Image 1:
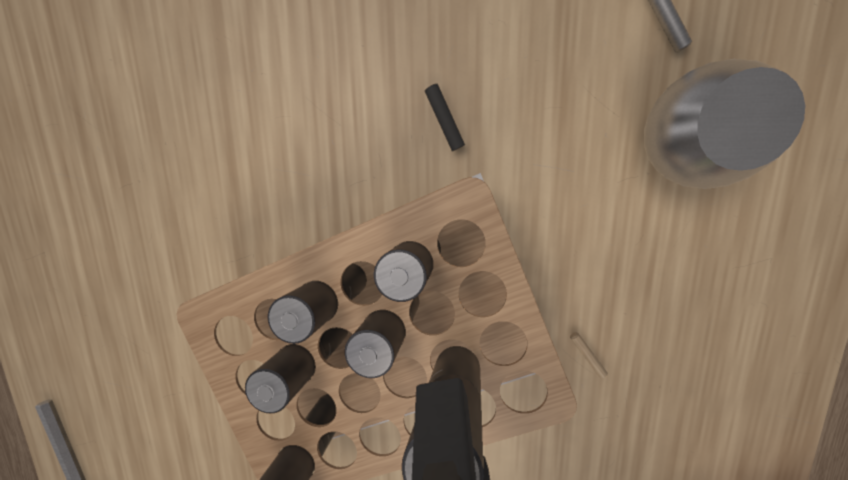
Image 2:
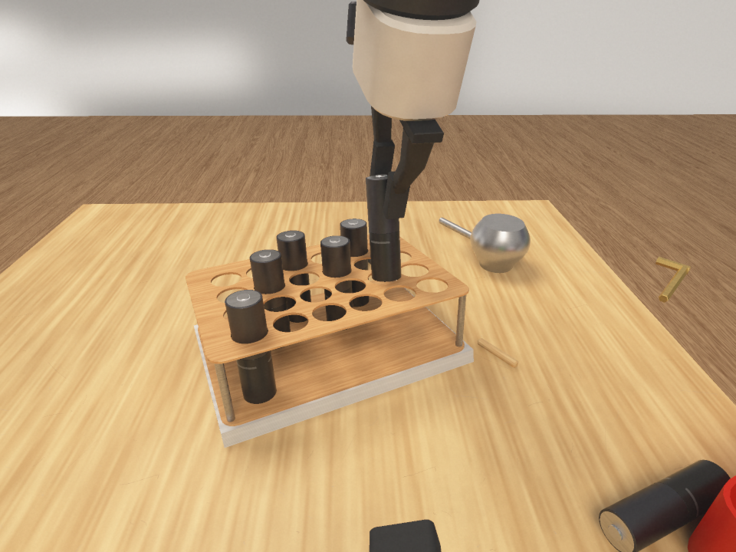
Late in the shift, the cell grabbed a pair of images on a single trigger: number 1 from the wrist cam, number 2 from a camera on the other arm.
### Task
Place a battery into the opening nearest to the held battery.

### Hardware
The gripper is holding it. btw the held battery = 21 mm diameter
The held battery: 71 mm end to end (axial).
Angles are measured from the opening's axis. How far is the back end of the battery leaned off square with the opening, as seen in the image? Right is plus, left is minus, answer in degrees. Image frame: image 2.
-2°
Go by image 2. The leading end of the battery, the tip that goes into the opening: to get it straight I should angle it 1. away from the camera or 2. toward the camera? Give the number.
1
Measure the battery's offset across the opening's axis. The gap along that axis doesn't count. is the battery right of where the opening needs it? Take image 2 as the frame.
yes
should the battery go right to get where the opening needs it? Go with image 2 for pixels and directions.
no
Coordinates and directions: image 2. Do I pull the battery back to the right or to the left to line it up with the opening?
left
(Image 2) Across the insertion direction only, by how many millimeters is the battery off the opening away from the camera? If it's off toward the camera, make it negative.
-2.2 mm
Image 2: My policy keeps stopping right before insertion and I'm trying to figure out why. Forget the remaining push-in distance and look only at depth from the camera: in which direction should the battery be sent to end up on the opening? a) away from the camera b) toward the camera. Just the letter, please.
a
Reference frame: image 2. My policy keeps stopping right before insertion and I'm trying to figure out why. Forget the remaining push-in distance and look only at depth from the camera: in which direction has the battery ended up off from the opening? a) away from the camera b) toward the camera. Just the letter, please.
b
